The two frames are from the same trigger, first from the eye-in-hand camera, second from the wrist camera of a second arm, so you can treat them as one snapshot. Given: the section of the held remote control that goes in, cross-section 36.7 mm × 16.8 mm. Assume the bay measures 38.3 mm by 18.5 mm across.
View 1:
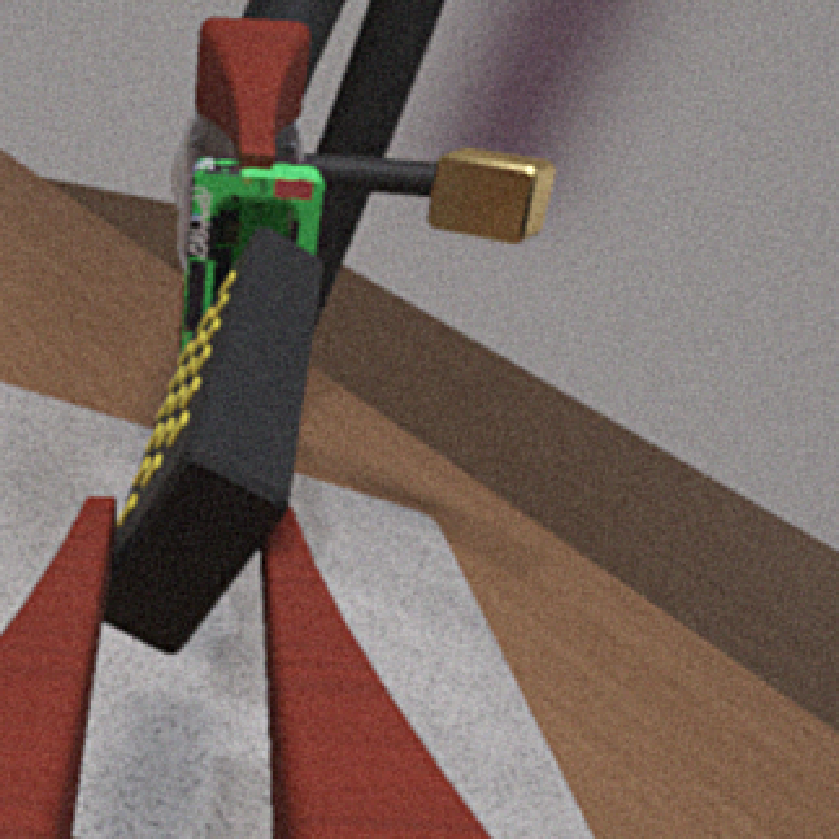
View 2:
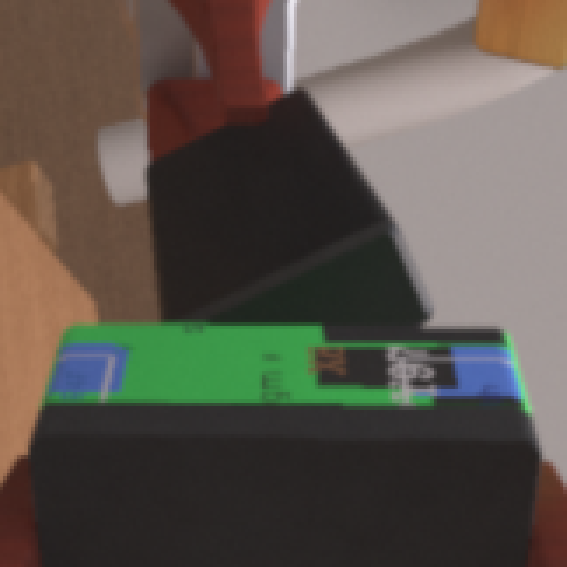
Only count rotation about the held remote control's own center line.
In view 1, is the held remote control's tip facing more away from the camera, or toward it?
Away
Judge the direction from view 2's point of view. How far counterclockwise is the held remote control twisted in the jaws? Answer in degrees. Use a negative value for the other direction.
26
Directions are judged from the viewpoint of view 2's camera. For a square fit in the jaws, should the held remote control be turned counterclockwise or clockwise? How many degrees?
Clockwise, 26°
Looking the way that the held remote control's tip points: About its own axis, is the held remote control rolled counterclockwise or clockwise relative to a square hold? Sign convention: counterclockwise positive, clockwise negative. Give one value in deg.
-26
